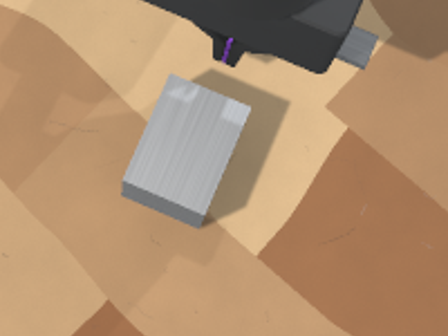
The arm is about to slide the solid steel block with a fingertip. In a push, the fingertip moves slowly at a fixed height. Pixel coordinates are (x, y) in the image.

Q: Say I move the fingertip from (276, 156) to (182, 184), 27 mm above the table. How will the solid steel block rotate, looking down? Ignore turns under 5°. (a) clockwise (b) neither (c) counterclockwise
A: a
